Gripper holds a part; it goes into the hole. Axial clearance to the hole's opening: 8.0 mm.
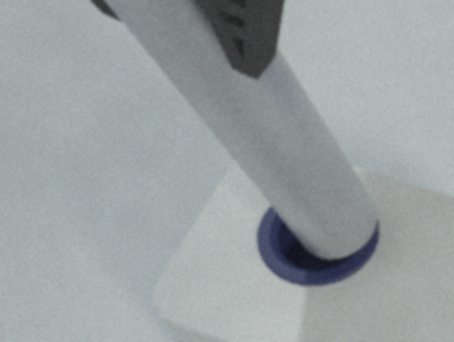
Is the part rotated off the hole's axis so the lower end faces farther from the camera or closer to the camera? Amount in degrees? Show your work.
If it were straight, the part would be seen about 37° from end-on
It's seen about 37° from end-on
Its upper end leans 37 - 37 = 0°
Answer: 0°
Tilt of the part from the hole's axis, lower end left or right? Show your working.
Lower end at (337, 221)
50 mm back along its center line: (232, 73)
If it were straight, that would be at (289, 50)
The difference has a component of 61.5 px left
At about 5.94 px/mm, that's 61.5 / 5.94 = 10.4 mm
Its upper end leans asin(10.4 / 50) = 12° that way, so its lower end points right
Answer: Right
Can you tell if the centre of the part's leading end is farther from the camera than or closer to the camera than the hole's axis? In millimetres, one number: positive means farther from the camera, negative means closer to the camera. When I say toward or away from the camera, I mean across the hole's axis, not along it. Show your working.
Lower end at (337, 221), hole at (317, 231)
Gap along the axis ≈ 8.0 mm
Pushed straight in, it lands at (343, 242)
Its miss has a component of 17.8 px closer to the camera
Scale that way ≈ 3.66 px/mm
Offset = 17.8 / 3.66 = 4.9 mm
Answer: -4.9
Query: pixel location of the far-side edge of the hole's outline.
(308, 199)
